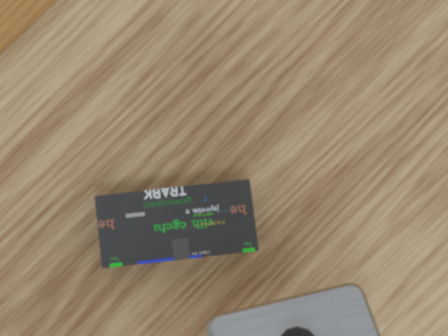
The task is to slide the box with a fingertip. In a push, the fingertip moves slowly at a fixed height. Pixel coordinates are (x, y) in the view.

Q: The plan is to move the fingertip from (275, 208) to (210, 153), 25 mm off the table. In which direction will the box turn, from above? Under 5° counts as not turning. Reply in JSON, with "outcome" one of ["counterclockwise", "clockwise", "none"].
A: {"outcome": "counterclockwise"}
